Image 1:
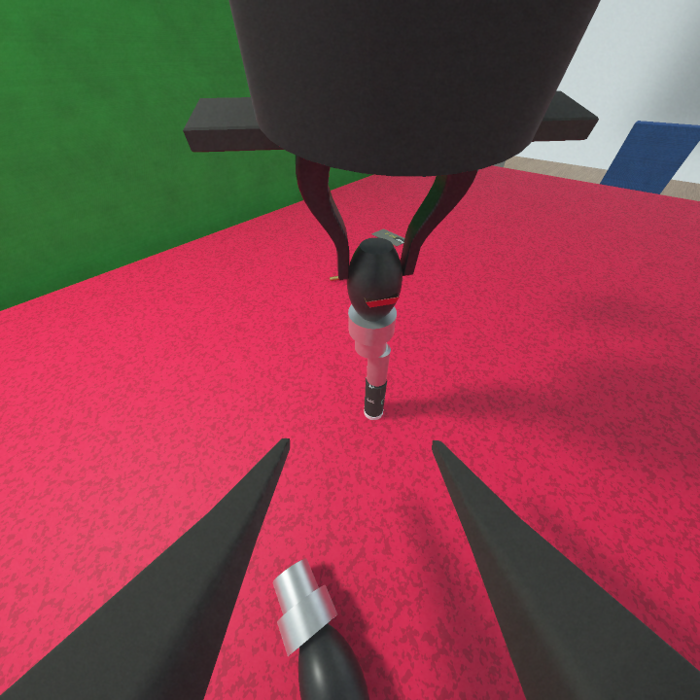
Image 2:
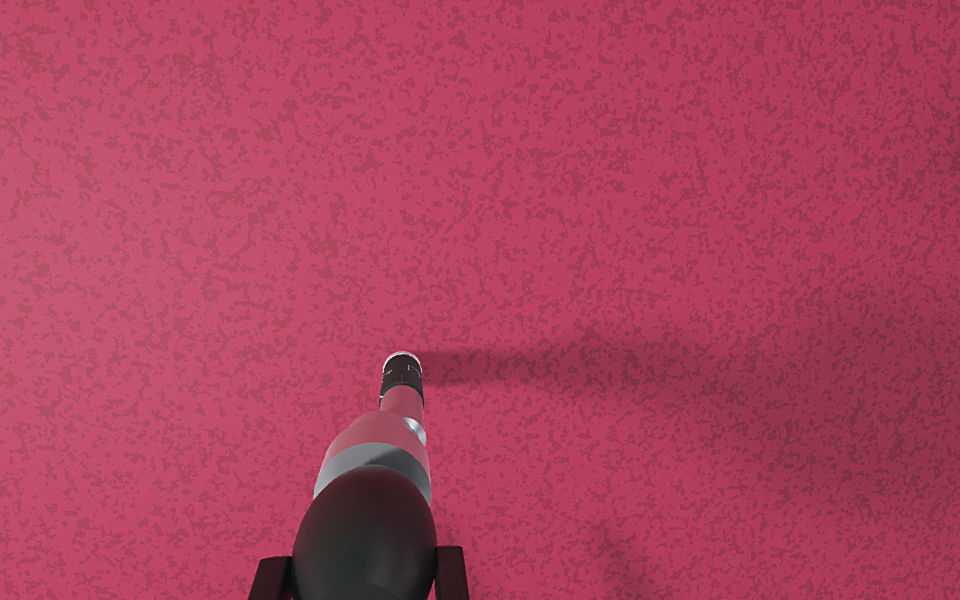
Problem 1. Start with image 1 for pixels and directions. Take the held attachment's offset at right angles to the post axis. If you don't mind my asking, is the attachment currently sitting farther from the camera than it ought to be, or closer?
closer
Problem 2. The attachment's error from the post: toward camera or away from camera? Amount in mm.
Toward camera, 1 mm.
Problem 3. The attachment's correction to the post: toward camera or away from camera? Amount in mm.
Away from camera, 1 mm.
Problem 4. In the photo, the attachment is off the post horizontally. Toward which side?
The left side
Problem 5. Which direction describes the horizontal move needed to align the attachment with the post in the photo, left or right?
Right
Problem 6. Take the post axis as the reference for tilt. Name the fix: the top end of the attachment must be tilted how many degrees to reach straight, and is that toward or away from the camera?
1.6 degrees away from the camera
